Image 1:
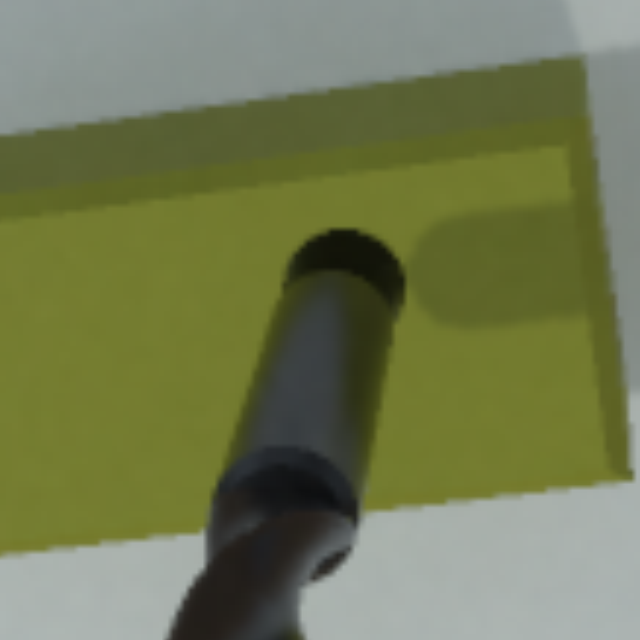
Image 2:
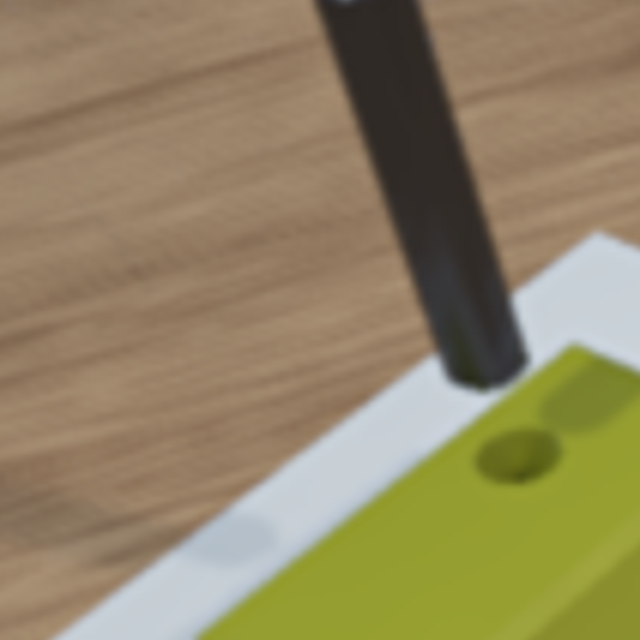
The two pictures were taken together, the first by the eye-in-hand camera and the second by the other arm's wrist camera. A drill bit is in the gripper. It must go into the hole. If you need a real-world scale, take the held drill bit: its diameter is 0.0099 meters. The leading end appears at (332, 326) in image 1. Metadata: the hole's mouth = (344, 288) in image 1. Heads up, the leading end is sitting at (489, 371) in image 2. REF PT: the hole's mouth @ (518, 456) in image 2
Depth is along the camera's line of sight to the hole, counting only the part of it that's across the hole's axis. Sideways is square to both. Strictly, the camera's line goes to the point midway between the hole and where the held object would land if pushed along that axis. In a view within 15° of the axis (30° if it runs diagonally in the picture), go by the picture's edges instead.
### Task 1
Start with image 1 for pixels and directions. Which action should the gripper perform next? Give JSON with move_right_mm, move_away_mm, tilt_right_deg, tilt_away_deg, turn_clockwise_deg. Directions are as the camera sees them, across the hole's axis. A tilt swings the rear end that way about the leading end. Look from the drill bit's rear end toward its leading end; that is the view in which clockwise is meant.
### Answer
{"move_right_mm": 0.1, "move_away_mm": 0.0, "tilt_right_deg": 0, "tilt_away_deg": 0, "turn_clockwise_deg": 0}
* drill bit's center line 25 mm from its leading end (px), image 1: (308, 421)
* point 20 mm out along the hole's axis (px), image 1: (326, 356)
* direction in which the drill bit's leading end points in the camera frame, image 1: [0.10, -0.30, 0.95]
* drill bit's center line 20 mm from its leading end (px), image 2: (436, 212)
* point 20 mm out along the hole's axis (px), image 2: (469, 310)
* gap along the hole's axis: 11.9 mm
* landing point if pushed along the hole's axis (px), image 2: (517, 456)
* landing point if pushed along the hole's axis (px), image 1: (343, 287)
